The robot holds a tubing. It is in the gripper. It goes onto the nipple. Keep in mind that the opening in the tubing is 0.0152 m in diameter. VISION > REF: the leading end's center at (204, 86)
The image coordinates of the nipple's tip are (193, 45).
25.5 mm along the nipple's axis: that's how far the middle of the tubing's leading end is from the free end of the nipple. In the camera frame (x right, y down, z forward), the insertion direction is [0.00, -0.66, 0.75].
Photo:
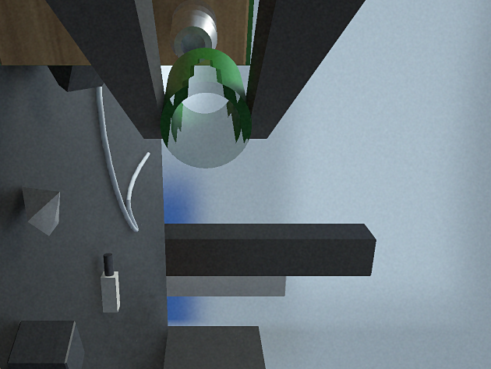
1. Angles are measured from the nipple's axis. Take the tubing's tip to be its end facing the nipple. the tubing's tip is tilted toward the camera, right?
no

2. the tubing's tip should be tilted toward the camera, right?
yes

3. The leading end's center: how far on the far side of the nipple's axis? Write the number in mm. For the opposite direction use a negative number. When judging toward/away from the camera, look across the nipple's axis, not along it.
+1
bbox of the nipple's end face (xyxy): [174, 26, 211, 63]
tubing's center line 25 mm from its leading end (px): (205, 121)
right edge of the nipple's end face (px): (212, 46)
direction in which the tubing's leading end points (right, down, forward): [-0.01, -0.54, 0.84]
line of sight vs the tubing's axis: 17 degrees
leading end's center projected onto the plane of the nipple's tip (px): (204, 47)
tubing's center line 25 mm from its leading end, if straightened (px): (204, 136)
